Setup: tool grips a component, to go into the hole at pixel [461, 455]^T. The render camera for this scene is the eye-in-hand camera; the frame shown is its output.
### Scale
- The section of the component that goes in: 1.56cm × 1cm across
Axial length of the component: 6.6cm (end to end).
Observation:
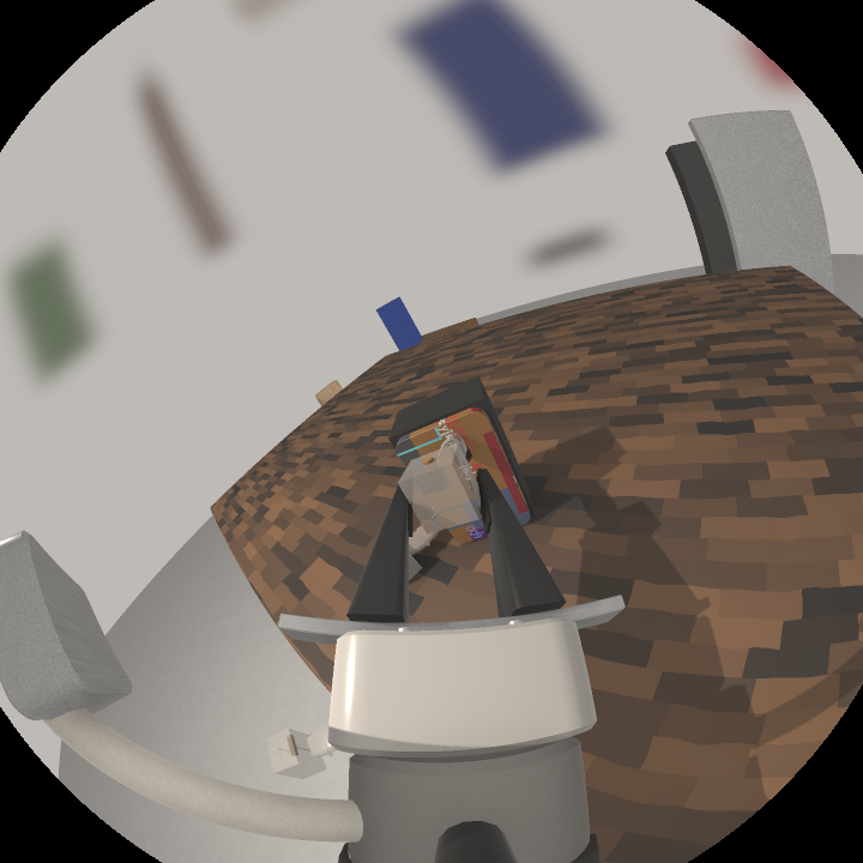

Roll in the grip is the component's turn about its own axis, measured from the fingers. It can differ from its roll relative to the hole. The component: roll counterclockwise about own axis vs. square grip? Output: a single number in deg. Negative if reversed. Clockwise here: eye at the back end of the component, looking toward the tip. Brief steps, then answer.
Across its tip, its midline runs from [449, 446] to [463, 441]
Square in the fingers, that would run from [449, 443] to [464, 444]
So it's rolled about 25° counterclockwise
Answer: 25
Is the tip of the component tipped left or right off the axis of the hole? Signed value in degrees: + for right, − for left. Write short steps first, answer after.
Tip at [456, 444]
50 mm back along its center line: [444, 483]
If it were straight, that would be at [456, 498]
The difference has a component of 12.0 px left
At about 2.08 px/mm, that's 12.0 / 2.08 = 5.8 mm
Its back end leans asin(5.8 / 50) = 7° that way, so its tip points right
Answer: 7
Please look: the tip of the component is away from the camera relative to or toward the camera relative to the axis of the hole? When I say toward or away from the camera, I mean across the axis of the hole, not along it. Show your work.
Tip at [456, 444], hole at [461, 455]
Gap along the axis ≈ 1.7 mm
Pushed straight in, it lands at [456, 442]
Its miss has a component of 12.9 px toward the camera
Scale that way ≈ 1.33 px/mm
Offset = 12.9 / 1.33 = 9.7 mm
Answer: toward
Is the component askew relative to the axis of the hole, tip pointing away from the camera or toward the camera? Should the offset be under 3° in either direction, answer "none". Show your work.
Tip at [456, 444]
50 mm back along its center line: [444, 483]
If it were straight, that would be at [456, 498]
The difference has a component of 13.9 px toward the camera
At about 1.57 px/mm, that's 13.9 / 1.57 = 8.9 mm
Its back end leans asin(8.9 / 50) = 10° that way, so its tip points away from the camera
Answer: away
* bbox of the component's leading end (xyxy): [447, 433, 466, 454]
